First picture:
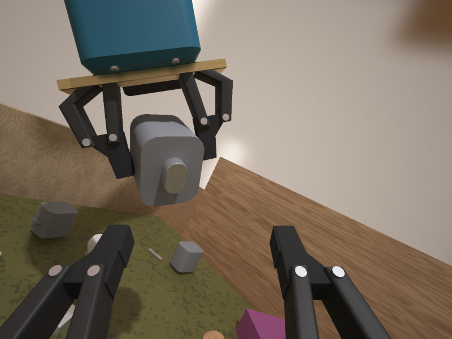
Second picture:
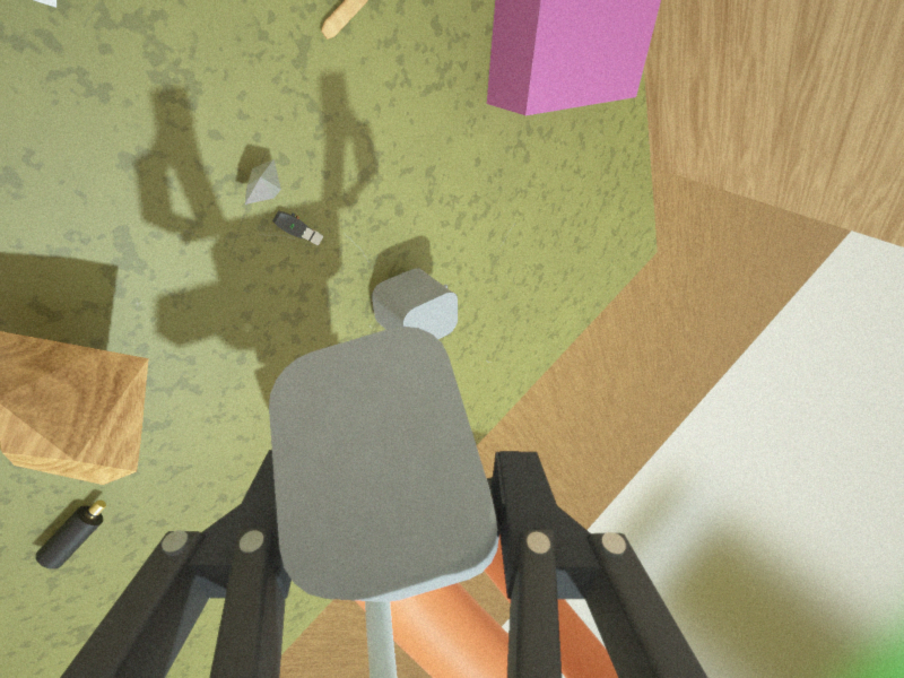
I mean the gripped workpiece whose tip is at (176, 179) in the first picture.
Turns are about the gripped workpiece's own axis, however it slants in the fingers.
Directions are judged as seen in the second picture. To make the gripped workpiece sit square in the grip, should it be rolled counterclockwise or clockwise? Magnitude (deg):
15 degrees clockwise
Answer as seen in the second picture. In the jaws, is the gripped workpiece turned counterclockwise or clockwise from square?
counterclockwise
